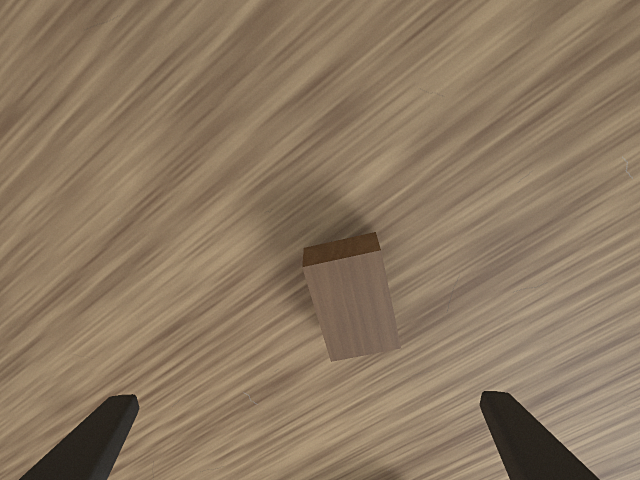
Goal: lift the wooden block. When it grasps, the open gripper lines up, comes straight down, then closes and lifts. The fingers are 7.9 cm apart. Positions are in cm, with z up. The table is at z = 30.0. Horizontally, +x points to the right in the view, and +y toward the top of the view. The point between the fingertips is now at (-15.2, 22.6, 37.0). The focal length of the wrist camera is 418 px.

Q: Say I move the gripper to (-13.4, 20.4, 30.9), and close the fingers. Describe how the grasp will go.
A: It's held firmly, and lifts cleanly.

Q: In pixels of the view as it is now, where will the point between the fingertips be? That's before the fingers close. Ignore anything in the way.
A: (360, 319)

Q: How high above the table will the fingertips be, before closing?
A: 0.9 cm

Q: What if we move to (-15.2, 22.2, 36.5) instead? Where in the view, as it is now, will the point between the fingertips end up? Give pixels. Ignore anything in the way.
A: (310, 396)

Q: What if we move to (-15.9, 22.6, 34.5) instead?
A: (286, 332)

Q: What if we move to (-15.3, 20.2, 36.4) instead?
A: (308, 450)

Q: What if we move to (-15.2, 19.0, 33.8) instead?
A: (312, 404)
